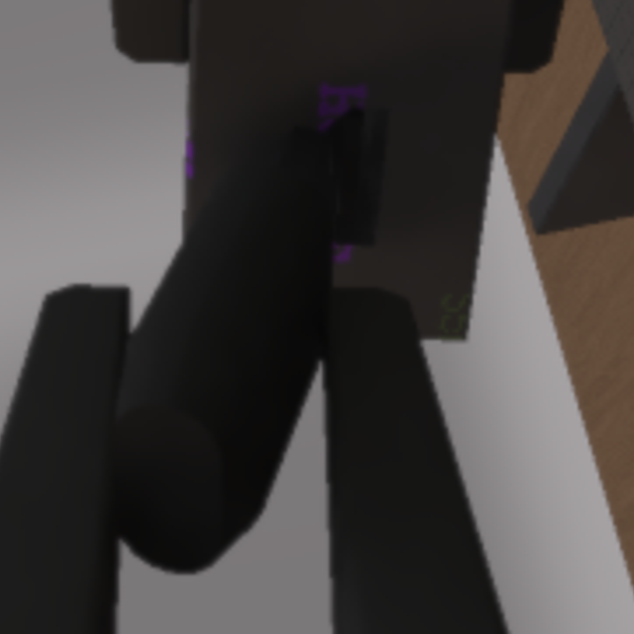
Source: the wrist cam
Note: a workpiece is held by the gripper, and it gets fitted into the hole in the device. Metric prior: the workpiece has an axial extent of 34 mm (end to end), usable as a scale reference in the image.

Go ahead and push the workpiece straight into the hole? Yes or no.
No. Swing the workpiece's back end 16.9 degrees to the right and 7.2 degrees away from the viewer, pivoting on its tip. Turn it 2.6 degrees clockwise, as seen from its back end. Move the workpiece 4.2 mm to the right. Then guide it straight in.
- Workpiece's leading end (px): [301, 198]
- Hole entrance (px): [351, 178]
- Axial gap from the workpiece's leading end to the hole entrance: 1.9 mm
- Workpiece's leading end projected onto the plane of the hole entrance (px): [300, 182]
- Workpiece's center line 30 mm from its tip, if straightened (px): [321, 499]
